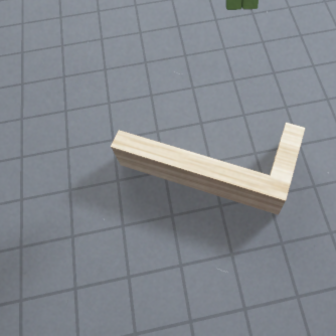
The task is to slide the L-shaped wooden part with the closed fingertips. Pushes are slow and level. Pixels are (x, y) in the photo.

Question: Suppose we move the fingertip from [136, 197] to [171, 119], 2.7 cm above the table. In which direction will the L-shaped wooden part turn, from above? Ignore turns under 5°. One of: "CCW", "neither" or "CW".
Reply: CW
